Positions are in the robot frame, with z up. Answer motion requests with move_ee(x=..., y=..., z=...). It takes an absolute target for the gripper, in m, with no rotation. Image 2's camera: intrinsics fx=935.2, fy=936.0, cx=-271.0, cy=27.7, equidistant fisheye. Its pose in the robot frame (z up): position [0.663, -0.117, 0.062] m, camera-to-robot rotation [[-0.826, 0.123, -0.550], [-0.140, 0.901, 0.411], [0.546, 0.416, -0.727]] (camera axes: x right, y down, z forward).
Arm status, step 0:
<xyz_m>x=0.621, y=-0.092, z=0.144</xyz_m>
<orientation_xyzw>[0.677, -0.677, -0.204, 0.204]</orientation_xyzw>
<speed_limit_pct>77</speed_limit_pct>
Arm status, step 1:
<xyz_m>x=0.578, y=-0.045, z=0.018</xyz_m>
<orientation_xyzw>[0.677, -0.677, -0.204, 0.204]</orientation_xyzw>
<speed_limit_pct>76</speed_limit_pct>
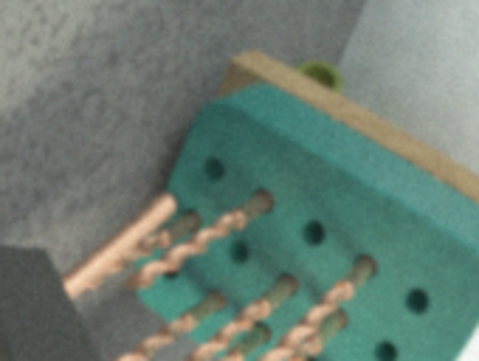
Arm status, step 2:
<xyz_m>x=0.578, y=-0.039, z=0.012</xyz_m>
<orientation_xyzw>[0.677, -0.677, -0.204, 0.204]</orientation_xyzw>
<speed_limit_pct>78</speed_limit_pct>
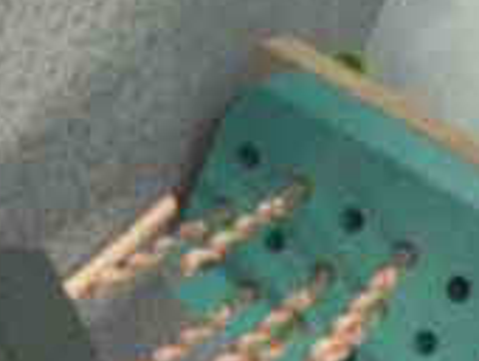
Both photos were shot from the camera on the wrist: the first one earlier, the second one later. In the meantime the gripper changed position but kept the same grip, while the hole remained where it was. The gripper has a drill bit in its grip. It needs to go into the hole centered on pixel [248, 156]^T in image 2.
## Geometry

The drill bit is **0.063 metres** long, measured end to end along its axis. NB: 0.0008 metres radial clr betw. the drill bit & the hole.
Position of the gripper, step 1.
x=0.578, y=-0.045, z=0.018
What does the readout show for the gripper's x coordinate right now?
0.578 m
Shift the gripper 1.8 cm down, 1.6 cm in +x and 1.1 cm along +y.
move_ee(x=0.594, y=-0.028, z=-0.006)
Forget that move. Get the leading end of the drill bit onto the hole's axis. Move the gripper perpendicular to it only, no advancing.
move_ee(x=0.578, y=-0.034, z=0.008)
